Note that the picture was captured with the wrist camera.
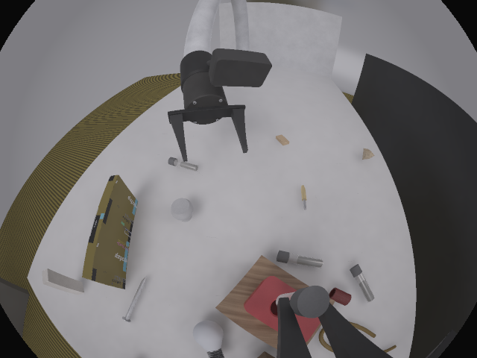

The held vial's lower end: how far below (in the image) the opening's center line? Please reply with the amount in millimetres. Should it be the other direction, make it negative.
-6
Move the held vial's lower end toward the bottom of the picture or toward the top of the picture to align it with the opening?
Down
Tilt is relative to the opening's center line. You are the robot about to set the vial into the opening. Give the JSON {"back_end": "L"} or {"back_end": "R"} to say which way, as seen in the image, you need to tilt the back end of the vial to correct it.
{"back_end": "R"}
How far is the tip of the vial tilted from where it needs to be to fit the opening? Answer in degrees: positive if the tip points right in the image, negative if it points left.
+3°
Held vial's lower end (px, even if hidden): [283, 301]
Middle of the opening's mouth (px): [280, 307]
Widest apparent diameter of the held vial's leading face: 15 px
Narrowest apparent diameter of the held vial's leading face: 13 px
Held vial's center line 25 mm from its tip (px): [292, 301]
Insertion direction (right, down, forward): [0.00, 0.65, 0.76]
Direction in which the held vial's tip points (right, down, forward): [0.04, 0.66, 0.75]
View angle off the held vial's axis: 12°
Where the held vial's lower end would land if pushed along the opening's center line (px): [280, 301]
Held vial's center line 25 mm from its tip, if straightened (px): [293, 301]
